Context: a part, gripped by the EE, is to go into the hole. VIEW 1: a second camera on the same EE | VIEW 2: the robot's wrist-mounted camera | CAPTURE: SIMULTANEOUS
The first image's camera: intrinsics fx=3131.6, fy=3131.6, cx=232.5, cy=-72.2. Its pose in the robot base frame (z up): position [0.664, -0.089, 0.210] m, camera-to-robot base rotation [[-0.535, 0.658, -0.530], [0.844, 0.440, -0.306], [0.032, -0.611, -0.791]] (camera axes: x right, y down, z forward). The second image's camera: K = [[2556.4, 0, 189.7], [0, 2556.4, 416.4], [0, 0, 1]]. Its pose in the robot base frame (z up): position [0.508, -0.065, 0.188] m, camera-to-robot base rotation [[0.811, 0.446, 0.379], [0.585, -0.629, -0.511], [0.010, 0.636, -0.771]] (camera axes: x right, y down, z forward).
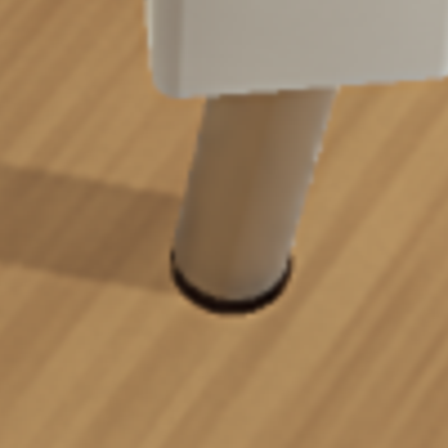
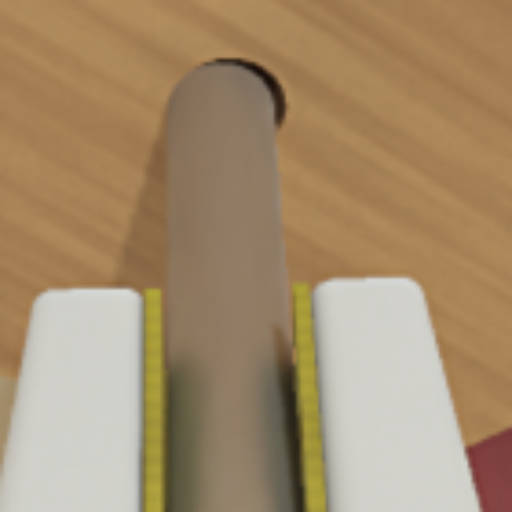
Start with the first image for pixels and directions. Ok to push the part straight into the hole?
Not yet. Swing the part's rear end 6 degrees left, pivoting on its leading end. Move the part 0.6 mm toward the camera. Then slide it straight in.
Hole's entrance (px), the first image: (231, 262)
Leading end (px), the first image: (230, 249)
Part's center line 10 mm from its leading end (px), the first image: (252, 165)
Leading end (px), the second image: (220, 112)
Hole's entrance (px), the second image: (229, 107)
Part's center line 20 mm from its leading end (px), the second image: (225, 251)
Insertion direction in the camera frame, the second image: [-0.01, -0.64, 0.77]
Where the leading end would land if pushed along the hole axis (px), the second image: (220, 107)
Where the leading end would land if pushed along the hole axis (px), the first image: (230, 254)
